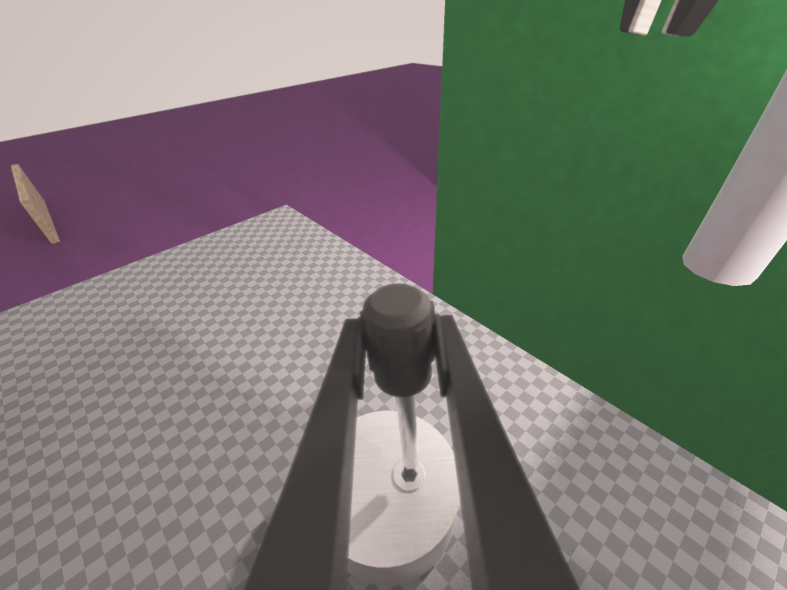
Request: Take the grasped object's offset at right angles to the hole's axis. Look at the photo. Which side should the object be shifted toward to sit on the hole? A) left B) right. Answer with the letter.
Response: A

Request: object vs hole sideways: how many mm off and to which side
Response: 1 mm, right

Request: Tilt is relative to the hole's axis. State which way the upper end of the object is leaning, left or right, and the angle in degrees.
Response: Left, 2 degrees

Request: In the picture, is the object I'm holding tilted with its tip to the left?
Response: No

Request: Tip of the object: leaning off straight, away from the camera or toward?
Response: Toward

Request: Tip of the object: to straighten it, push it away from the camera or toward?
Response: Away

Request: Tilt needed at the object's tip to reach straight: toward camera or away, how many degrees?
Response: Away, 2°
